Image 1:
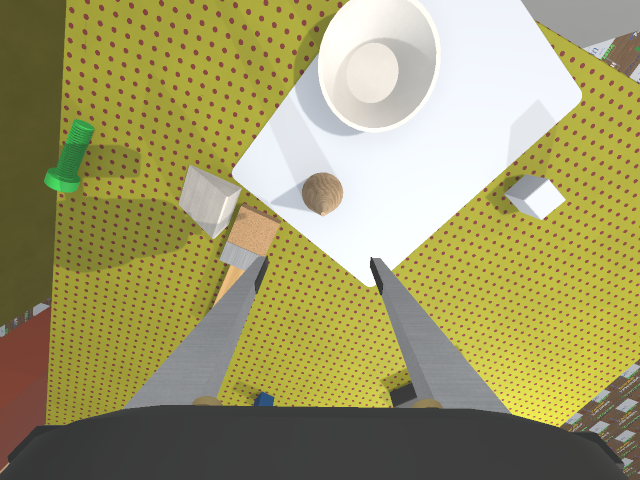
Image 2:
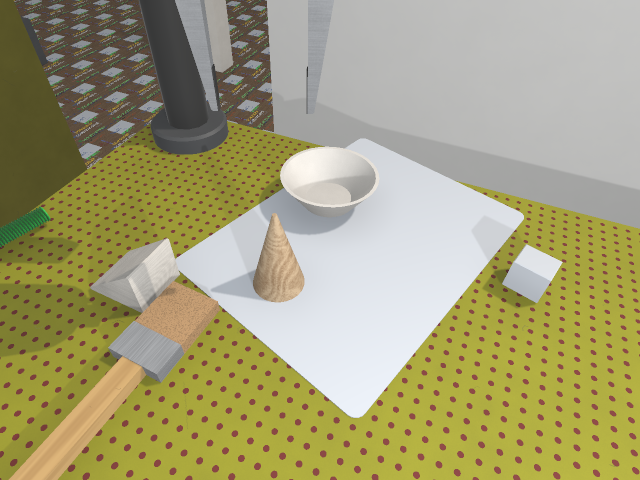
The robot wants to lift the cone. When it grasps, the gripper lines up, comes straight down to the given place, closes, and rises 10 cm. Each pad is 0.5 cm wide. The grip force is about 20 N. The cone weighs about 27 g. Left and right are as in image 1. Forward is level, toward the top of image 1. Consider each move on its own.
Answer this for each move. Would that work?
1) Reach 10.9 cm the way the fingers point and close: Yes.
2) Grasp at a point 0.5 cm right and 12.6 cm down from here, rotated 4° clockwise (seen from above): Yes.
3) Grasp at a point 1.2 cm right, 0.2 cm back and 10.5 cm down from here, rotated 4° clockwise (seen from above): Yes.
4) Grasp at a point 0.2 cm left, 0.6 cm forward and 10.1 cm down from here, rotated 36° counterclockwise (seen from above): No.
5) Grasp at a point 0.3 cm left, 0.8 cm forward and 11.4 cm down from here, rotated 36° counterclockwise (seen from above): No.
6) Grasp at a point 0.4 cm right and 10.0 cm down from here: Yes.
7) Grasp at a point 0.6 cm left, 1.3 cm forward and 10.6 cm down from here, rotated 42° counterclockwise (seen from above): No.
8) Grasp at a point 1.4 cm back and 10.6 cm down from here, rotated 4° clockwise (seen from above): No.
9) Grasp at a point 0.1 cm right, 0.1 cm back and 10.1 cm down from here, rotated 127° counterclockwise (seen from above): Yes.
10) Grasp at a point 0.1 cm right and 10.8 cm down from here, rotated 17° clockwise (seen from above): Yes.
